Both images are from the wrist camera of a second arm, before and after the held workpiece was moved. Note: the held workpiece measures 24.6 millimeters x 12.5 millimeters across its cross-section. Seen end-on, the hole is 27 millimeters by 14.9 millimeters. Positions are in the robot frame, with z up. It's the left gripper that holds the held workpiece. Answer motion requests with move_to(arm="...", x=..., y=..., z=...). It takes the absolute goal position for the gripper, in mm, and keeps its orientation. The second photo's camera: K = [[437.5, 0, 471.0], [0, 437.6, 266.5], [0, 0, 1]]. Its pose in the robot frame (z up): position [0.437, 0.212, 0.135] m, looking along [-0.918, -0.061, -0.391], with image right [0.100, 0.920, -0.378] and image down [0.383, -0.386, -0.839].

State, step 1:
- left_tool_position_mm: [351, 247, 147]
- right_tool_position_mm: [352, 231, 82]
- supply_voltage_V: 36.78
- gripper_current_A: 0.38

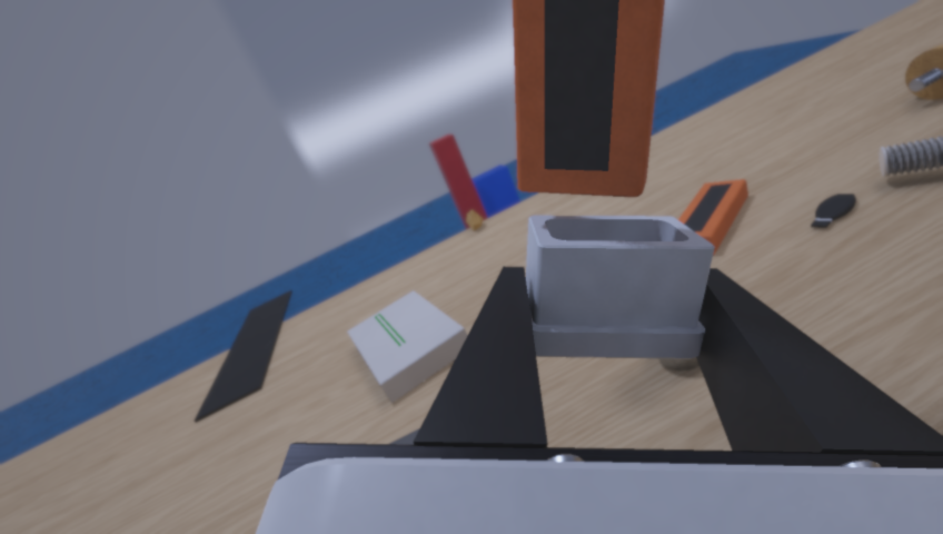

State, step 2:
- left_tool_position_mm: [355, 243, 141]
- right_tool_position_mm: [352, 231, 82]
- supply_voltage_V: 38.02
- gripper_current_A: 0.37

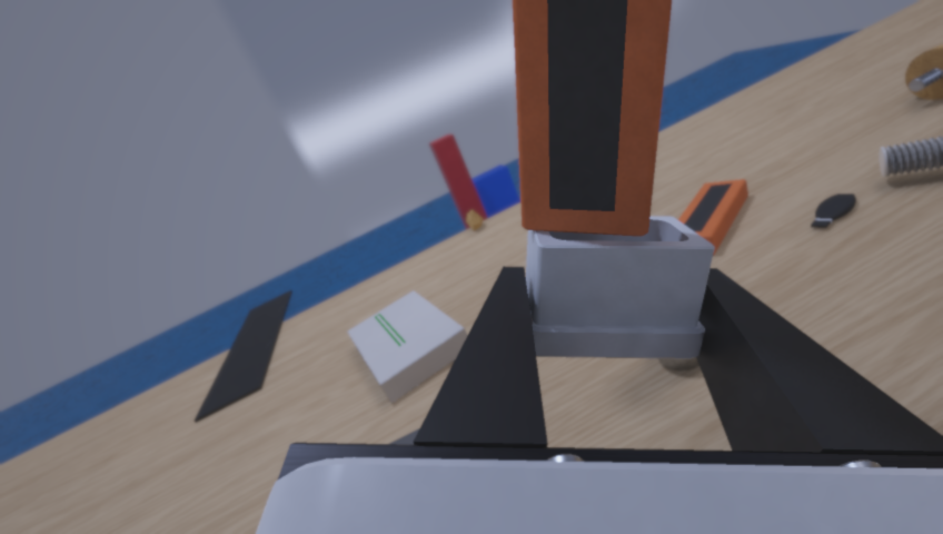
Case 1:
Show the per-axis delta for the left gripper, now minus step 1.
[4, -4, -6]

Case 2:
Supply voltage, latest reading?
38.02 V
